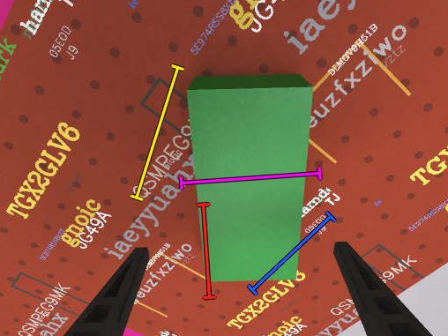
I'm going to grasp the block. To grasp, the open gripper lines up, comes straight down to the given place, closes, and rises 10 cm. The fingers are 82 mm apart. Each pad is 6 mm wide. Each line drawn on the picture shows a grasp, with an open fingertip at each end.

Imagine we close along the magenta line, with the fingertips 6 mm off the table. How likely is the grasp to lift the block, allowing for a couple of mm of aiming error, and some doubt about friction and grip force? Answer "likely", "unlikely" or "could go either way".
likely
